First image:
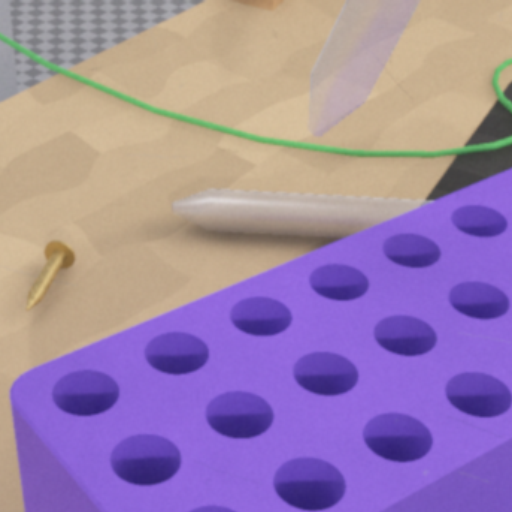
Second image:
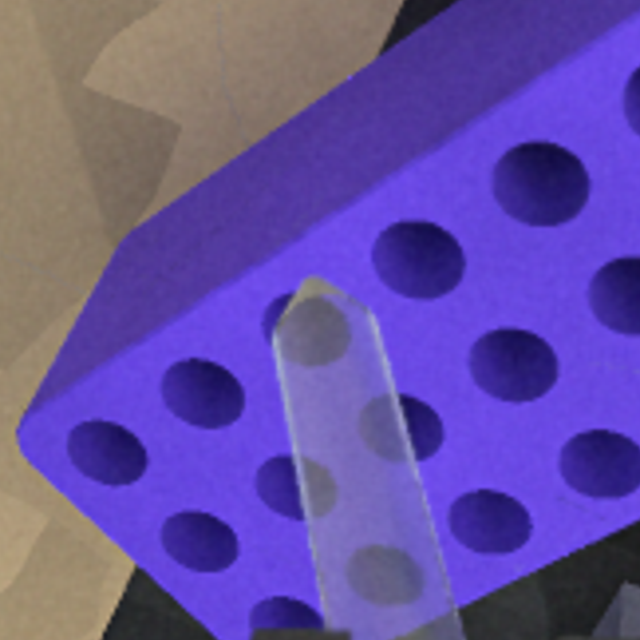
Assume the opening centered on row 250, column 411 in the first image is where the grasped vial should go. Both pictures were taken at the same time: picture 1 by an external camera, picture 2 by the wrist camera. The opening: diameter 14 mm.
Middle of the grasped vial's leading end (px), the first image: [315, 131]
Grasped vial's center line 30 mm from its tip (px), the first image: [378, 9]
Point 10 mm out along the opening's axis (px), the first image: [418, 215]
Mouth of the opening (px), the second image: [540, 184]
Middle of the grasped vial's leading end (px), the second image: [313, 286]
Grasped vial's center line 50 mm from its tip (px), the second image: [374, 545]
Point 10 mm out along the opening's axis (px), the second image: [532, 222]
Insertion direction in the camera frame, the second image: [0.17, -0.57, 0.80]
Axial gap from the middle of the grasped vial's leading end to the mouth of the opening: 29.6 mm
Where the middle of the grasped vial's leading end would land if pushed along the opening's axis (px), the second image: [357, 170]
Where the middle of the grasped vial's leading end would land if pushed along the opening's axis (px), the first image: [302, 242]
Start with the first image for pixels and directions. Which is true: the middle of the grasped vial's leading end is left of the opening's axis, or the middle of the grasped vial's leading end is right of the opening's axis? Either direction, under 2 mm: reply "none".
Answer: Left
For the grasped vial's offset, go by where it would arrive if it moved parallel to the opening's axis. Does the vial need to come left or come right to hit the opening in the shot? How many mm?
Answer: Right, 26.0 mm
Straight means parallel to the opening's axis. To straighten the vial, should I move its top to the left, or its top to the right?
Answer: Top to the left
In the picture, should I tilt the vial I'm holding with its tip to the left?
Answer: No
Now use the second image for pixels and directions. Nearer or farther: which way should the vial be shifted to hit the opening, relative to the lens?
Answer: Nearer
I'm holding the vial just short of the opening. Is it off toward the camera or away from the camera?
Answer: It's off away from the camera.
